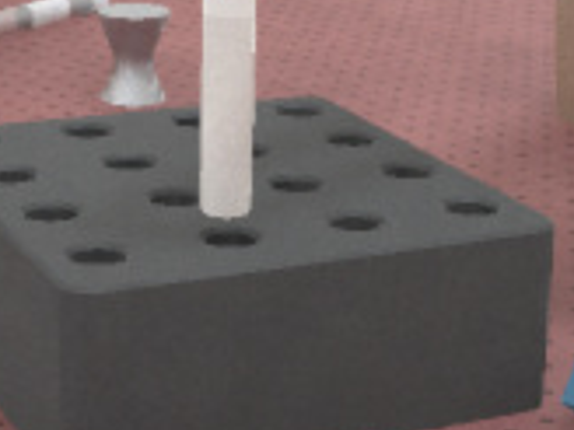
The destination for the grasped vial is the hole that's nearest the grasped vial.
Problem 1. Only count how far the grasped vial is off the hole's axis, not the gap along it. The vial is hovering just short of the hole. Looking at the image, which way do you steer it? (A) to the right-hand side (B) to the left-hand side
A
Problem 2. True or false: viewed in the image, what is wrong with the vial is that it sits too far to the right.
False
